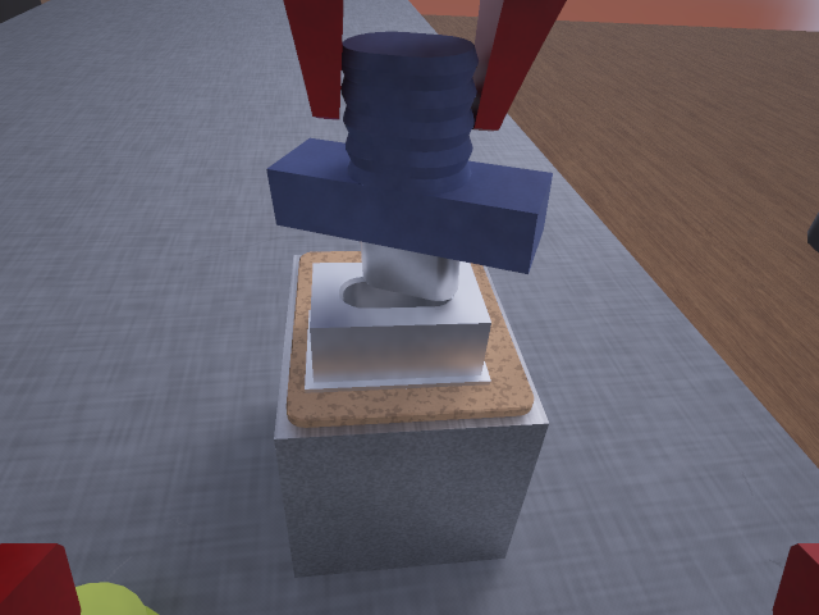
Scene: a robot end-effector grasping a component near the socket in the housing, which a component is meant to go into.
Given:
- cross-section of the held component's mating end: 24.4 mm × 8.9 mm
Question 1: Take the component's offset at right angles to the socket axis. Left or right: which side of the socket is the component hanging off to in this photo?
right
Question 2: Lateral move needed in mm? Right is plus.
-2.9 mm
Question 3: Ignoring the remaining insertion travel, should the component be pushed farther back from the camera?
No.
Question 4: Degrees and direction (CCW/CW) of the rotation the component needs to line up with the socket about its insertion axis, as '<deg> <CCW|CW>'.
27 CCW
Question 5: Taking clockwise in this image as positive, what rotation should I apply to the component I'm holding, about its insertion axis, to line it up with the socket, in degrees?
-27°
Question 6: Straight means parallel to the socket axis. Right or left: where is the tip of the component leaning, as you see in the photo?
right
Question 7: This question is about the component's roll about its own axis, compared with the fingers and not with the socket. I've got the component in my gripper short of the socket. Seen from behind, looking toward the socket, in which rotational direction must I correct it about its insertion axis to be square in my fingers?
Counter-clockwise
